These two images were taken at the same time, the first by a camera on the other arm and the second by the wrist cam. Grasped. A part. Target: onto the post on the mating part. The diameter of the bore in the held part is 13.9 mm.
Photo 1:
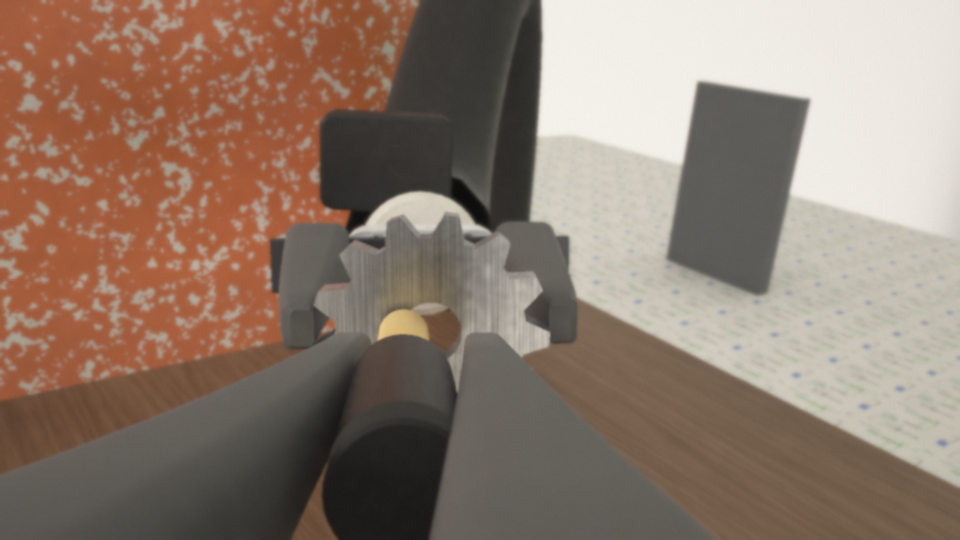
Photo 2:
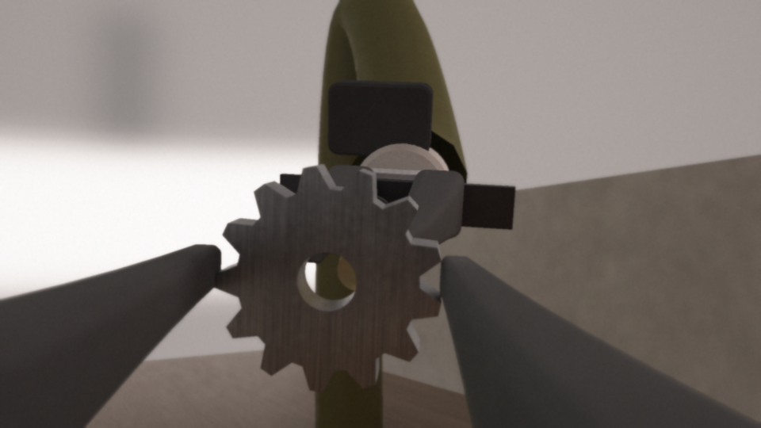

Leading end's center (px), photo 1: x=431, y=333
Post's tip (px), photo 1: x=403, y=333
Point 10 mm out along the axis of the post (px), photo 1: x=403, y=324
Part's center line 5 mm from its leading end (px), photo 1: x=431, y=328
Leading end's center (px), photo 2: x=333, y=272
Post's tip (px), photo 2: x=358, y=270
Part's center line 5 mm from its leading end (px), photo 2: x=330, y=277
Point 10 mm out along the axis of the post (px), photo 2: x=356, y=280
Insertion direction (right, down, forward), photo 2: [0.02, -0.15, 0.99]
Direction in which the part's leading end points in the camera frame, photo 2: [0.09, -0.13, 0.99]
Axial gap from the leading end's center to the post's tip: 2.0 mm
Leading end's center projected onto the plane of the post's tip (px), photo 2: x=334, y=270
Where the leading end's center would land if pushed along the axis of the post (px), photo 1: x=431, y=335
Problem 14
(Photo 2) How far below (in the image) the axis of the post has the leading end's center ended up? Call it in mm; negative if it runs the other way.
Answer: 0.2
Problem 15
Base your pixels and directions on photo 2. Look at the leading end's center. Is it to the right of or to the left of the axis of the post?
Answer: Left
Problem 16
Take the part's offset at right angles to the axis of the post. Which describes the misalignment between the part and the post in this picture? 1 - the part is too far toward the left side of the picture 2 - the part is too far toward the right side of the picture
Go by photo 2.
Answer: 1
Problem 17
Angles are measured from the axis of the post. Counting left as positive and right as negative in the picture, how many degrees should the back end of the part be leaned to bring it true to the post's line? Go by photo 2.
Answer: -4°
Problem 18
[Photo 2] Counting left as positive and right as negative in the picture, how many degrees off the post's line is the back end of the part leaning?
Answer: 4°
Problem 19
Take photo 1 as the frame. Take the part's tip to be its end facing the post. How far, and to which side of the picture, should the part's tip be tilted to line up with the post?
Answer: 4° to the right
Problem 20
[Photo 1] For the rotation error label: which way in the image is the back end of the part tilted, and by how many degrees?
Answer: Right, 4°
